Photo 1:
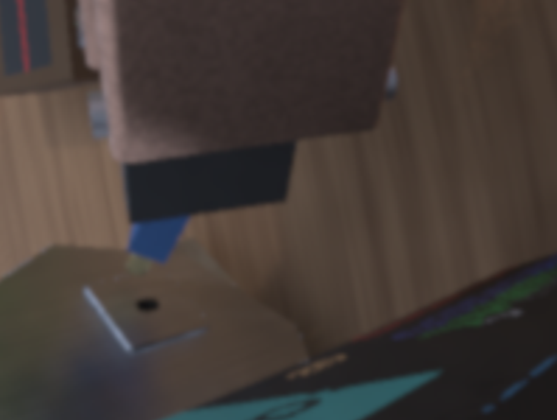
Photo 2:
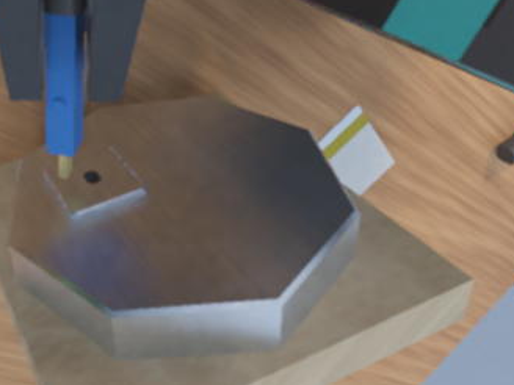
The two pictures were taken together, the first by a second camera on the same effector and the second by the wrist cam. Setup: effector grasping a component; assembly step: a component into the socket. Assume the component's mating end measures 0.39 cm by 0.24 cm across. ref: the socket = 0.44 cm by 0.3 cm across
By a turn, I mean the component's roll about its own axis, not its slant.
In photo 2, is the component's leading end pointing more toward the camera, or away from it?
away

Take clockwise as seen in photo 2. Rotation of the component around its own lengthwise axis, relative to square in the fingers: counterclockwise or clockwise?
clockwise
